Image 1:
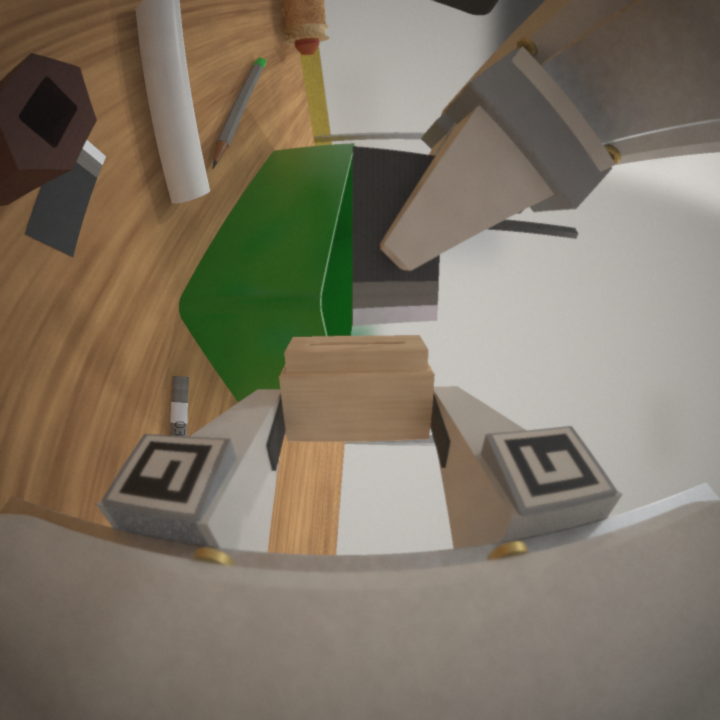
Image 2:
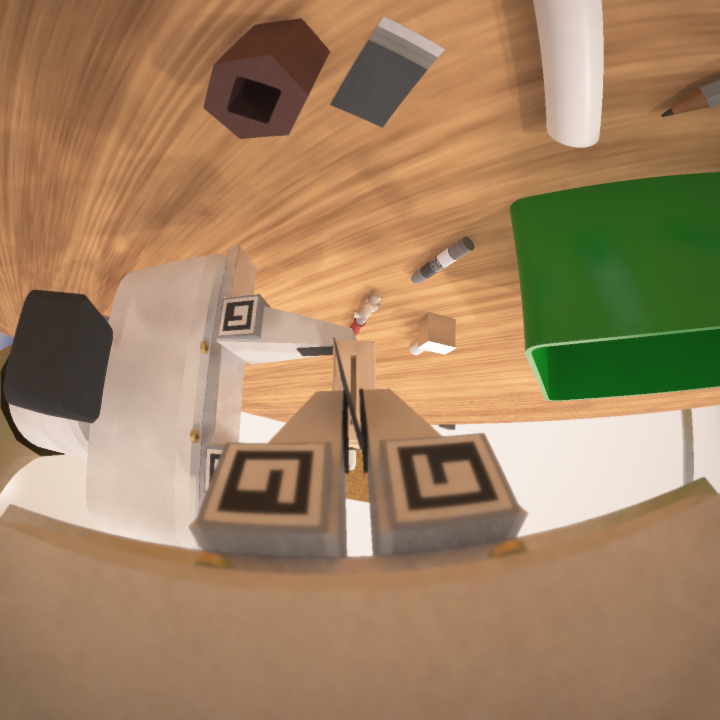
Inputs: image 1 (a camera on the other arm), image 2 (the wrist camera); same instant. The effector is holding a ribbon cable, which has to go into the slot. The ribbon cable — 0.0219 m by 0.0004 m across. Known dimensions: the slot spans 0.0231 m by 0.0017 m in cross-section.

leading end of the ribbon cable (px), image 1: (396, 322)
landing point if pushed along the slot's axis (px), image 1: (396, 342)
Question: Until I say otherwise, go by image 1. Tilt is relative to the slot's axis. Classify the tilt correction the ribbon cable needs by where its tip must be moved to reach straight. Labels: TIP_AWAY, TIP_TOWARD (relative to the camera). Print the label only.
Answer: TIP_AWAY
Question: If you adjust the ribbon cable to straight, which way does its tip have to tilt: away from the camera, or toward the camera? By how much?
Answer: Away from the camera, 2 degrees
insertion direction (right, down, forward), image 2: [0.02, 0.30, 0.95]
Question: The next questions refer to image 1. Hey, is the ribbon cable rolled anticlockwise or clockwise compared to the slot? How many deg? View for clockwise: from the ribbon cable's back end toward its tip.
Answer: 16 degrees anticlockwise
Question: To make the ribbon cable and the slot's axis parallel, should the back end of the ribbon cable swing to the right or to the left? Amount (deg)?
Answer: 1 degree left
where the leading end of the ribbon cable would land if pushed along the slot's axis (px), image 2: (351, 418)
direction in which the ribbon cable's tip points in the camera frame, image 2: [-0.01, 0.28, 0.96]
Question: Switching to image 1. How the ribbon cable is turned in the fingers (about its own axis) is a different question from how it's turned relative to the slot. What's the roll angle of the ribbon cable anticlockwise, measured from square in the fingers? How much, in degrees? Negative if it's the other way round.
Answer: 13
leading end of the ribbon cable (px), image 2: (351, 416)
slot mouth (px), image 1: (356, 342)
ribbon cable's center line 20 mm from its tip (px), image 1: (398, 238)
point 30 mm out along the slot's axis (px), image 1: (354, 217)
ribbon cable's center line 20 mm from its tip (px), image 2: (350, 406)
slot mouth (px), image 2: (353, 388)
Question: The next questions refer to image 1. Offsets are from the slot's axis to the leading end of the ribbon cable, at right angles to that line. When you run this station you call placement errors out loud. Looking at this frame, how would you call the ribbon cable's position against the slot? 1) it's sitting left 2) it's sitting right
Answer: 2
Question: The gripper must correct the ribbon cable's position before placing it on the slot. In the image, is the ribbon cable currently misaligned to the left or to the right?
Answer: To the right
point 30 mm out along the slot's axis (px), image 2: (348, 361)
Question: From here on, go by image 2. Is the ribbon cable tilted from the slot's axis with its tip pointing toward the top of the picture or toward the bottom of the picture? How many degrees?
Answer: 1 degree up
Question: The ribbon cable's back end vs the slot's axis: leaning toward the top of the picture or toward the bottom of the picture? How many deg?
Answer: 1 degree down
